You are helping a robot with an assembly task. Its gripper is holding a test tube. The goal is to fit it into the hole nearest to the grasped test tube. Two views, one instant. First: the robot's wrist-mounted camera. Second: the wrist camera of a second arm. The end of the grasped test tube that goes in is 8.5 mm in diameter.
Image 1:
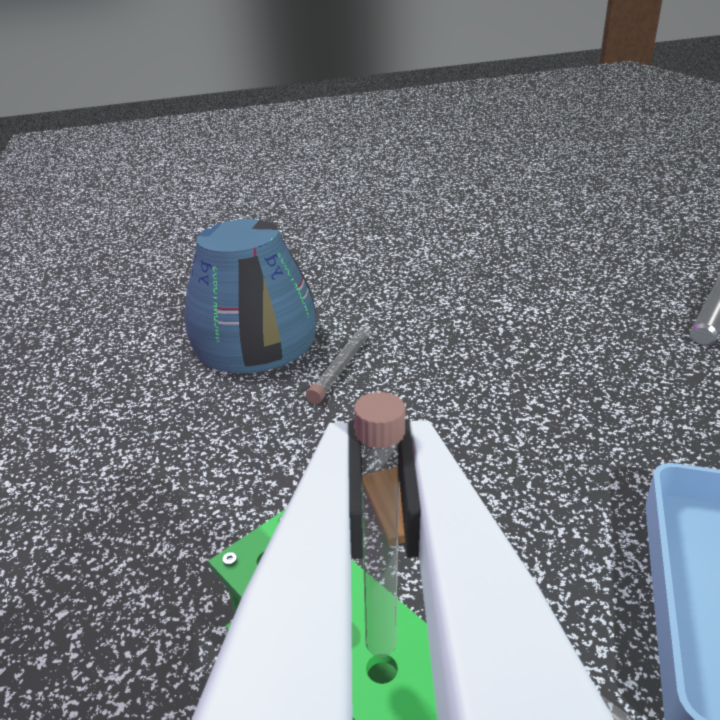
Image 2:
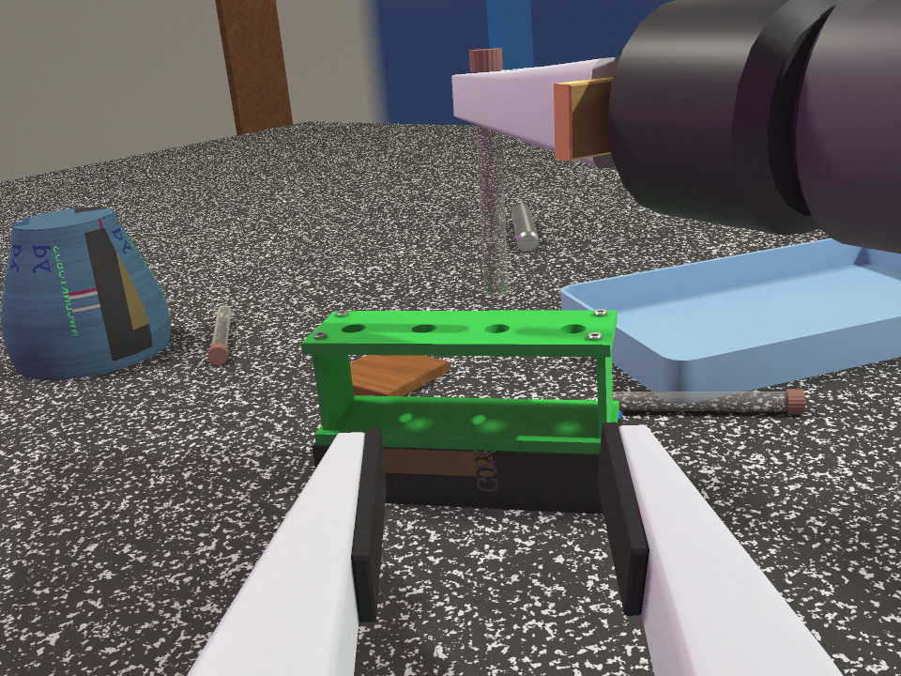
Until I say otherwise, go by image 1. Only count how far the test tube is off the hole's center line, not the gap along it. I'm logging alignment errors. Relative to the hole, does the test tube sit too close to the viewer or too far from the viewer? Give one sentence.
It sits too close to the viewer.
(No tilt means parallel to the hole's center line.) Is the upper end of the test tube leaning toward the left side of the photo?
No
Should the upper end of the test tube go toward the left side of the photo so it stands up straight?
Yes
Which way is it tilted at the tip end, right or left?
left
